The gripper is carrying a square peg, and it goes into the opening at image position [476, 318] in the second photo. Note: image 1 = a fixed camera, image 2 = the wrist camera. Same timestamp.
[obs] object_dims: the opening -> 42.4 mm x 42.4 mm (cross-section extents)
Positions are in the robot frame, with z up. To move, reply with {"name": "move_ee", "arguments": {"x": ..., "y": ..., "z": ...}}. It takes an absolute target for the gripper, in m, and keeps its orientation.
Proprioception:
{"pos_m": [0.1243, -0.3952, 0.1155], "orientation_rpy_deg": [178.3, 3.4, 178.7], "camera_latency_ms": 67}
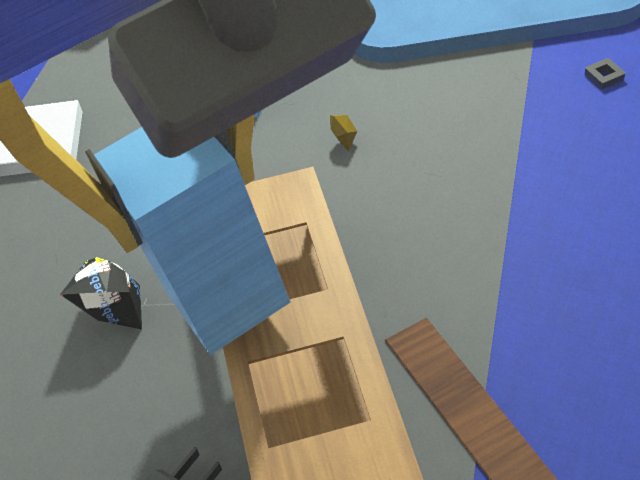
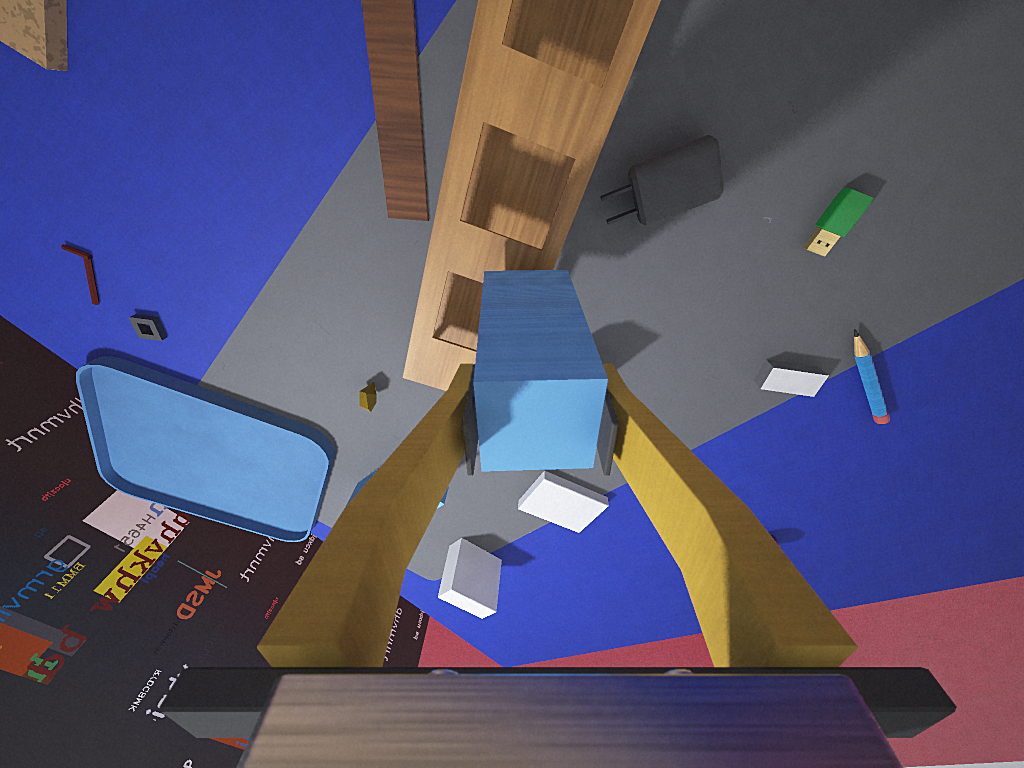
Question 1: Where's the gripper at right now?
[0.1243, -0.3952, 0.1155]
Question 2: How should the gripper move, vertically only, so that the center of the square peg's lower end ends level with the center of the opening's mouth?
{"name": "move_ee", "arguments": {"x": 0.1243, "y": -0.3952, "z": 0.1053}}
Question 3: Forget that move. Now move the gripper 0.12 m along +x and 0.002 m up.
{"name": "move_ee", "arguments": {"x": 0.2443, "y": -0.3952, "z": 0.1175}}
